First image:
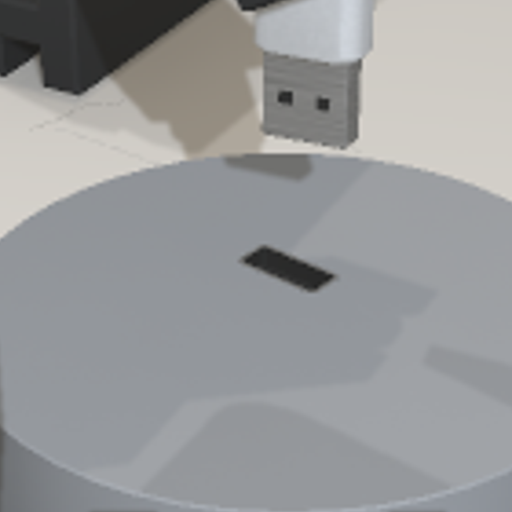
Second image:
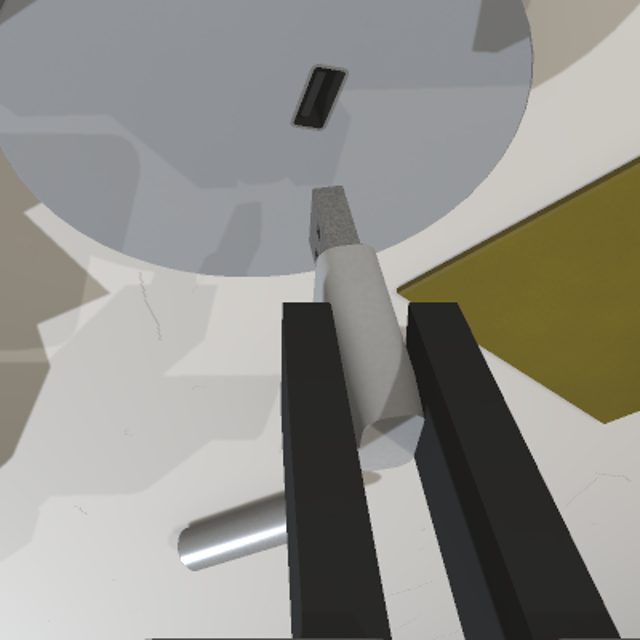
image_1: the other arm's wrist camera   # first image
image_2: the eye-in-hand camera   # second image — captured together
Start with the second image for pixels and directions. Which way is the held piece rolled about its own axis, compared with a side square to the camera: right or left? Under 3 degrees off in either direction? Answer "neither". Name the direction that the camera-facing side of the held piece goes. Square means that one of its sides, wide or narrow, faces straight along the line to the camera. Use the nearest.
Right

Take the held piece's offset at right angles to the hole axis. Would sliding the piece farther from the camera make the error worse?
Yes

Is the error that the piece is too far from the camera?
Yes

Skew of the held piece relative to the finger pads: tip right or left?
Left

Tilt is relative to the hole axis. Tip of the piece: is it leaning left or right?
Left.

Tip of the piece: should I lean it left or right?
Right.

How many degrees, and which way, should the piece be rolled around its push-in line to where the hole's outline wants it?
14° clockwise.

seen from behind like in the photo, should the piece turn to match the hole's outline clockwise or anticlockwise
clockwise

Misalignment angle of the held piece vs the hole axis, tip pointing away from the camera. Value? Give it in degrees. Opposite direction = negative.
1
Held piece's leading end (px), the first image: [310, 137]
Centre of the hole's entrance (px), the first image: [287, 268]
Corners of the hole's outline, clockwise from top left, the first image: [240, 261], [264, 246], [336, 276], [312, 292]
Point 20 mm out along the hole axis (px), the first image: [289, 139]
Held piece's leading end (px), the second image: [324, 213]
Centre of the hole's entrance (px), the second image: [318, 98]
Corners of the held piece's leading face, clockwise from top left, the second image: [312, 187], [342, 183], [336, 237], [308, 241]
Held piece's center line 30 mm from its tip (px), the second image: [373, 386]
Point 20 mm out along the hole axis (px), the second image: [331, 190]
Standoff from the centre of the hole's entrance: 21.5 mm
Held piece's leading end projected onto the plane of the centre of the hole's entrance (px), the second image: [312, 114]
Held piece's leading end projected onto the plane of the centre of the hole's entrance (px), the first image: [308, 277]

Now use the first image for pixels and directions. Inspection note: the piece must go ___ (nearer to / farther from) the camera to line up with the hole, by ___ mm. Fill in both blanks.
Farther from, 2.2 mm

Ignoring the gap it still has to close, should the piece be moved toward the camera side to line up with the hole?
No
